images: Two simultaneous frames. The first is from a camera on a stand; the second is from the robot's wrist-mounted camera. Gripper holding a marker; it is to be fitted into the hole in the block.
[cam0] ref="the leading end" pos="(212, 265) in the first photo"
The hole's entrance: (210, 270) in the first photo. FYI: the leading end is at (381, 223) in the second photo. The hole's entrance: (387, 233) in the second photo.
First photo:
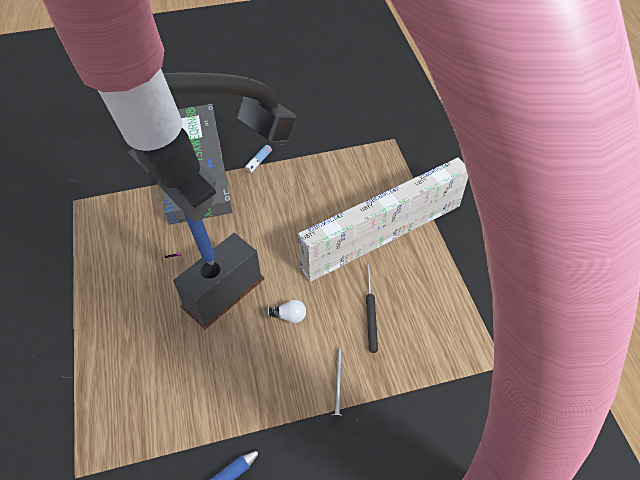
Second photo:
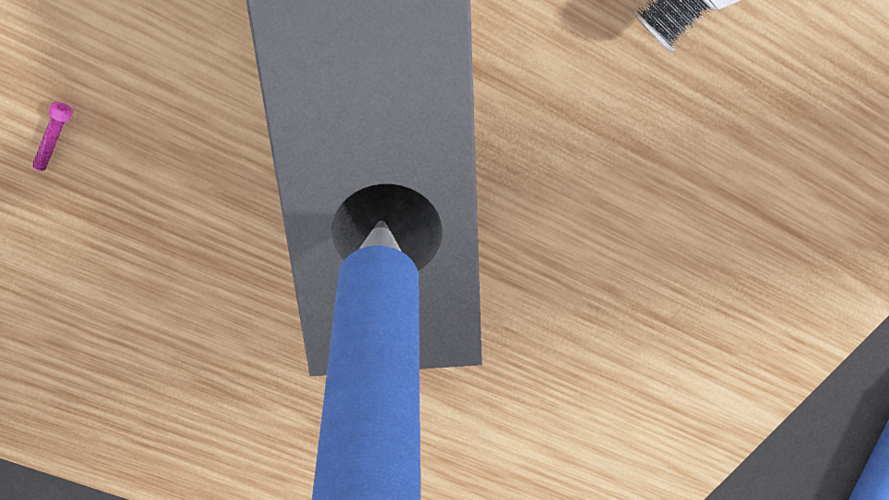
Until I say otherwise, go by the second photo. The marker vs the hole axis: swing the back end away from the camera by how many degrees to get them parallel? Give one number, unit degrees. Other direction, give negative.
-3
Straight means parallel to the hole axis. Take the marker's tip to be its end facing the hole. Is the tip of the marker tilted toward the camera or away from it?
toward
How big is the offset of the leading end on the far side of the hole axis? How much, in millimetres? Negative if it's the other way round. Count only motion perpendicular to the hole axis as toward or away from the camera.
-4
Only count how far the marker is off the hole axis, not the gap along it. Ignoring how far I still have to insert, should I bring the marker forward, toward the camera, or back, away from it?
I should bring it back.
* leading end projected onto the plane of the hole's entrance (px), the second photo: (381, 214)
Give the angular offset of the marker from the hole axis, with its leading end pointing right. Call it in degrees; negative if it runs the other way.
1
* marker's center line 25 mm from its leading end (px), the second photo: (376, 318)
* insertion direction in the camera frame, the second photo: [-0.04, -0.52, 0.85]
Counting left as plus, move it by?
-1 mm
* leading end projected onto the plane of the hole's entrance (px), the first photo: (212, 267)
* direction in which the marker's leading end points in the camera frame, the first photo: [0.06, 0.57, 0.82]
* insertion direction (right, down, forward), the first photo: [0.01, 0.59, 0.81]
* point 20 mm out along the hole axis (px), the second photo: (385, 299)
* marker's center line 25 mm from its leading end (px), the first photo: (206, 251)
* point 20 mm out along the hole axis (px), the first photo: (206, 258)
